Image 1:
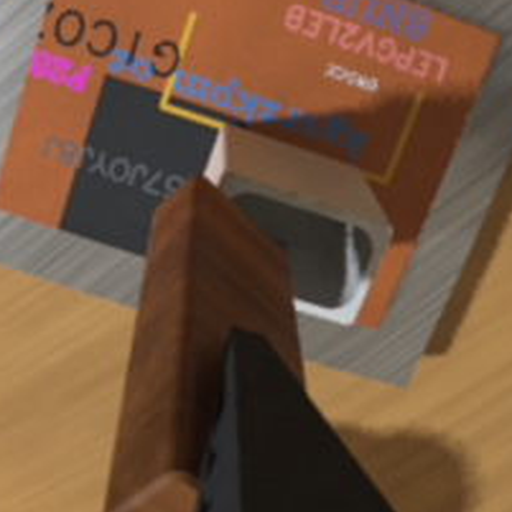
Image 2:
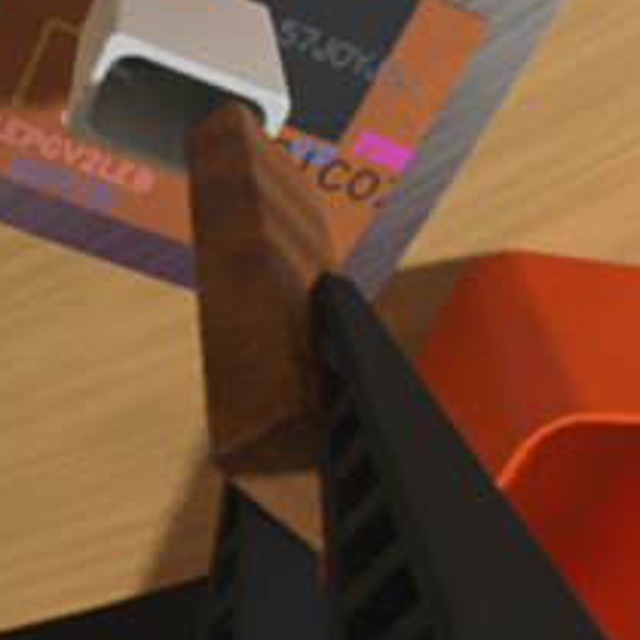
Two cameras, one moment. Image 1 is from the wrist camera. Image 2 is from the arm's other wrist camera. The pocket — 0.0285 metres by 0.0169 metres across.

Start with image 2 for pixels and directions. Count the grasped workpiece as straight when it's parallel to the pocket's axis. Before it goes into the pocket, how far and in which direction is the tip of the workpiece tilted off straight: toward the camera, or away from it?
4.9° away from the camera
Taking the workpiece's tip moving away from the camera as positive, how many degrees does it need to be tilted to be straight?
-4.9°
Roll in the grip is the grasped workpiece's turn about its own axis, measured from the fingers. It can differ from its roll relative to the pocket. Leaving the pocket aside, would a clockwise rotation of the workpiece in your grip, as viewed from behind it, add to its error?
Yes
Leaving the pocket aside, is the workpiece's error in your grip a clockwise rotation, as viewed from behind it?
Yes
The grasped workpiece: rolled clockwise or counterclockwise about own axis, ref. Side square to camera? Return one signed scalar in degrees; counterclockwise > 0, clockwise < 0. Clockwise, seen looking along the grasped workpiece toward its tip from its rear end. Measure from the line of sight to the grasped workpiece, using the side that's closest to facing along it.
26.9
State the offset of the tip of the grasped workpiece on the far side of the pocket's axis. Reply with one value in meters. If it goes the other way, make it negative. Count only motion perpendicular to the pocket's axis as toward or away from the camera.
0.007
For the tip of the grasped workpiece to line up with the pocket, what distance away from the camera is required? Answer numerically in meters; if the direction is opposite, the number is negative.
-0.007
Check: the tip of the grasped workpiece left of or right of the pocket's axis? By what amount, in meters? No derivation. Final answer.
Right, 0.011 m
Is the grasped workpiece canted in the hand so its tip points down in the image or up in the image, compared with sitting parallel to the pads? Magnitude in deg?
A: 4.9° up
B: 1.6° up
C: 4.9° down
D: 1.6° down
C
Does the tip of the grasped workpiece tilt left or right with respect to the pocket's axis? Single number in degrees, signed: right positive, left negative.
-1.3
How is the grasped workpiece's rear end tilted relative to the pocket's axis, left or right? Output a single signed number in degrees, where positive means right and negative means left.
1.3
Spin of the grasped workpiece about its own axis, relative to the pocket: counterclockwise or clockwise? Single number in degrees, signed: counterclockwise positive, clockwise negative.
-27.2
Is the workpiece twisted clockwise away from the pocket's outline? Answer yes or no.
Yes
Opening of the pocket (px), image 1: [291, 252]
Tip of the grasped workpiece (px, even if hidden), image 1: [221, 235]
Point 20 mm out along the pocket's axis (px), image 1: [301, 298]
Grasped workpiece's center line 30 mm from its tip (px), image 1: [221, 326]
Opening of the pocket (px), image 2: [177, 118]
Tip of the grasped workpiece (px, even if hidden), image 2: [250, 164]
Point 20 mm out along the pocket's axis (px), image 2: [179, 185]
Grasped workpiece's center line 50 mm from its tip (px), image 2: [287, 348]
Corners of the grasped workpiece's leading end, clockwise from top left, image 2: [184, 136], [234, 99], [313, 190], [264, 224]
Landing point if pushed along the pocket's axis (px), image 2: [248, 149]
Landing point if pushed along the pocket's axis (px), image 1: [221, 226]
